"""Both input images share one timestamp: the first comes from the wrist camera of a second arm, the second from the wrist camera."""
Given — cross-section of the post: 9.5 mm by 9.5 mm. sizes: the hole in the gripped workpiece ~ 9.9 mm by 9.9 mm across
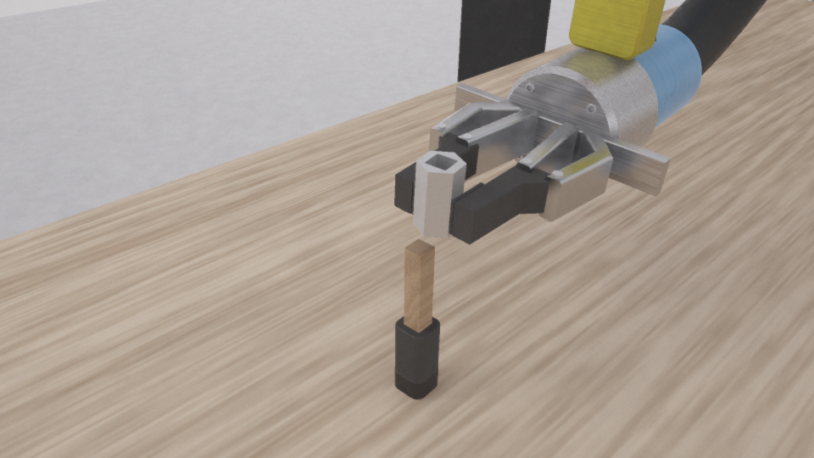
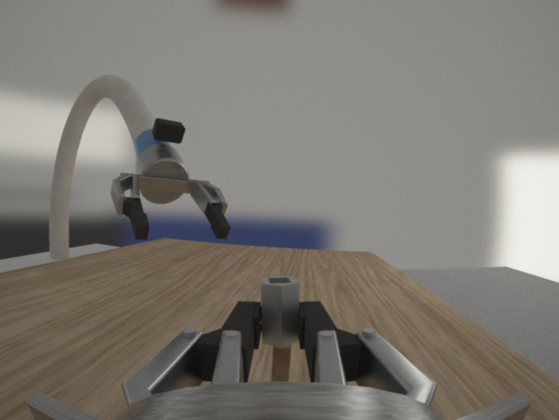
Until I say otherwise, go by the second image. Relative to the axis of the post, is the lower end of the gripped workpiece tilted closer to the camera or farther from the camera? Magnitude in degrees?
1° closer

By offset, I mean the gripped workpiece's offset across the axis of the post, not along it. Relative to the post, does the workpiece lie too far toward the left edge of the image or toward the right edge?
It lies too far toward the left edge.

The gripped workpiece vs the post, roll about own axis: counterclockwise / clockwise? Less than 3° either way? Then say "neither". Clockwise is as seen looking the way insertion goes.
counterclockwise

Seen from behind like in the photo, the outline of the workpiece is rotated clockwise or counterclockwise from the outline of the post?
counterclockwise

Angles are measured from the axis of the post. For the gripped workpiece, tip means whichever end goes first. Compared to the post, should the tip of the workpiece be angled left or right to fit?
Left.

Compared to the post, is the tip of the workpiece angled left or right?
Right.

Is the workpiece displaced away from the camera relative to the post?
No
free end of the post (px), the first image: [419, 247]
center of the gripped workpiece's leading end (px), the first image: [436, 225]
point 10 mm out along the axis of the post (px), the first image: [420, 227]
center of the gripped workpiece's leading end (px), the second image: [279, 338]
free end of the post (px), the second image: [282, 343]
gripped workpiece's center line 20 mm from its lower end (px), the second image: [279, 301]
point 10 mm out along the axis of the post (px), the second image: [283, 327]
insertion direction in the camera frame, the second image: [-0.05, 1.00, 0.01]
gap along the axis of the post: 8 mm
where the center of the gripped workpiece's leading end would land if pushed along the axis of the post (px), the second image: [278, 351]
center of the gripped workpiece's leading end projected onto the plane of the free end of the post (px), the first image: [435, 241]

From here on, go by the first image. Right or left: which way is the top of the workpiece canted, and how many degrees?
Right, 2 degrees

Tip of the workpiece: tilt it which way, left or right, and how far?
2° to the right
